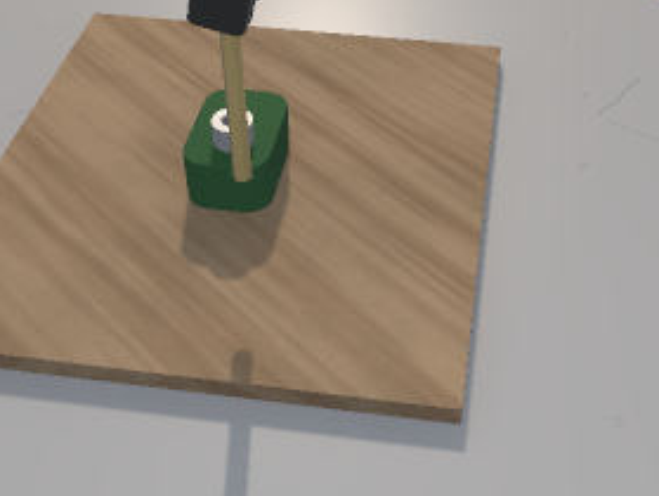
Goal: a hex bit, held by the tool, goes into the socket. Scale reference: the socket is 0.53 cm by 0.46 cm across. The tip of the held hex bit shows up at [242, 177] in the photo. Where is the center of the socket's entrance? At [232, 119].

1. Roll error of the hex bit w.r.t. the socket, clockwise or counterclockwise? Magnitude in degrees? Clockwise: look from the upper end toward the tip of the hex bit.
Unclear from this view: probably between 43° clockwise and 8° counterclockwise. I'd look again from closer, or from another side.

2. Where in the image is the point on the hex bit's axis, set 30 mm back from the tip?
[232, 64]

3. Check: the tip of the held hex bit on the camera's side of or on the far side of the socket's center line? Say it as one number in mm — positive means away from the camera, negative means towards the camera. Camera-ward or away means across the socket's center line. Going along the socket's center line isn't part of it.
-26

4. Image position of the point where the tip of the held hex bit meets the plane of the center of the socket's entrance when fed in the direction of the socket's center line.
[243, 184]

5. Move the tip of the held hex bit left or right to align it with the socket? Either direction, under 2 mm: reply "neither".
neither

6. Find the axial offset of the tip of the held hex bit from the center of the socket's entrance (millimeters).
2 mm

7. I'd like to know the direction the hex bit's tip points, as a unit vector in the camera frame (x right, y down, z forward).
[0.01, 0.83, 0.55]
